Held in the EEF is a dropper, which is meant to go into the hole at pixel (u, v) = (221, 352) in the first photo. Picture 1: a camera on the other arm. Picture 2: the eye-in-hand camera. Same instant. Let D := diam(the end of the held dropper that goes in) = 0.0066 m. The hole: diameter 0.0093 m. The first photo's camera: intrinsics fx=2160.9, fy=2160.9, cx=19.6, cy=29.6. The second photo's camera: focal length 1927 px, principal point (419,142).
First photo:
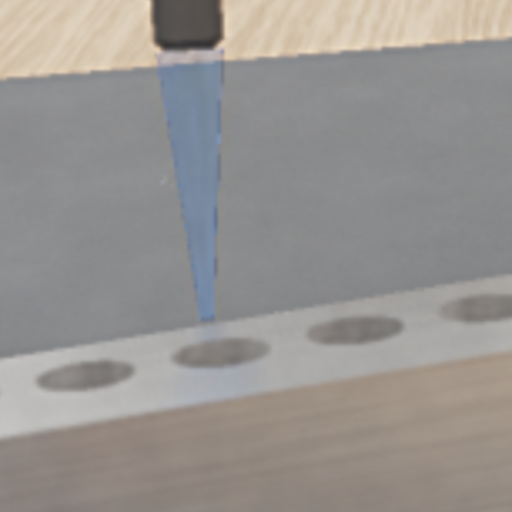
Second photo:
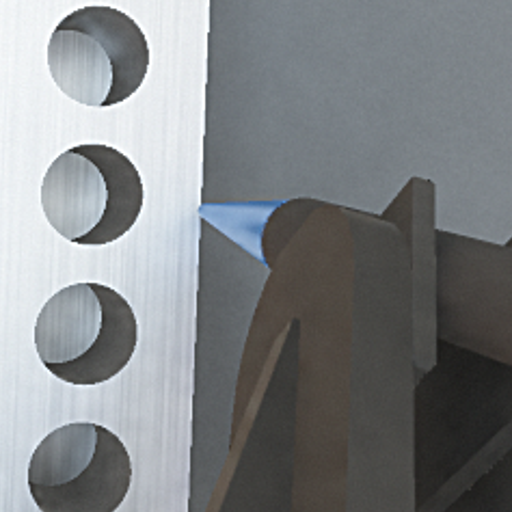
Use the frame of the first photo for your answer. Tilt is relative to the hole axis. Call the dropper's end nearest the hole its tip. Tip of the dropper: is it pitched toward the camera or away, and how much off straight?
Toward, 8°
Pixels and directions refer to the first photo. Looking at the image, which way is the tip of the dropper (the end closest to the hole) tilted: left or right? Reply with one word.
left
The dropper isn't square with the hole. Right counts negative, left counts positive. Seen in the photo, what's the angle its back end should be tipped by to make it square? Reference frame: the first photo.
3°
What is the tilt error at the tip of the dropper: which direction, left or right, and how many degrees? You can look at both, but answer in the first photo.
Left, 3°
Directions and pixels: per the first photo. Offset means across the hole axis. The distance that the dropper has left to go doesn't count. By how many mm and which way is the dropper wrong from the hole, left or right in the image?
1 mm left
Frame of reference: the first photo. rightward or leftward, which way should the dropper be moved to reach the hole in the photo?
rightward
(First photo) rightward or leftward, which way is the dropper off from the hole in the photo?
leftward
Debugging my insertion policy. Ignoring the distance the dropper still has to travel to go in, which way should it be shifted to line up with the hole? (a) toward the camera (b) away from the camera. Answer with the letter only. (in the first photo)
a
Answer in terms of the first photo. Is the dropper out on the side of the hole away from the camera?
Yes
